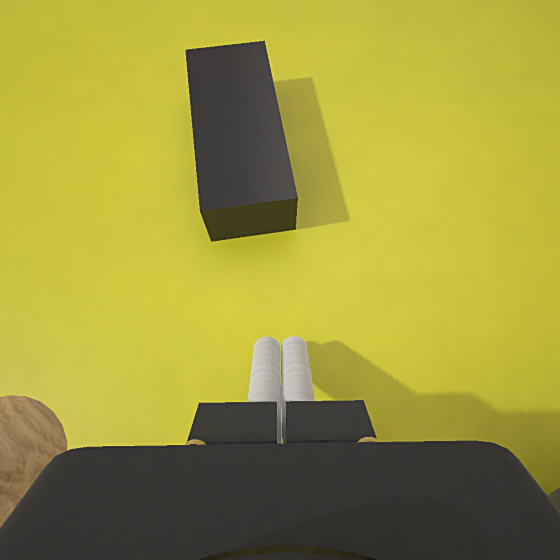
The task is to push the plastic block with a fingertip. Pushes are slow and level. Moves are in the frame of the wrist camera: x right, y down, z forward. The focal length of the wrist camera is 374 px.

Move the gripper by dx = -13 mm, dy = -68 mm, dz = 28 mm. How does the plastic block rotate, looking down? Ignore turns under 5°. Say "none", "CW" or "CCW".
none

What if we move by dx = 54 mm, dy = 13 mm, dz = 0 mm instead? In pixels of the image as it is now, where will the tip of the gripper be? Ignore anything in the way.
(430, 383)
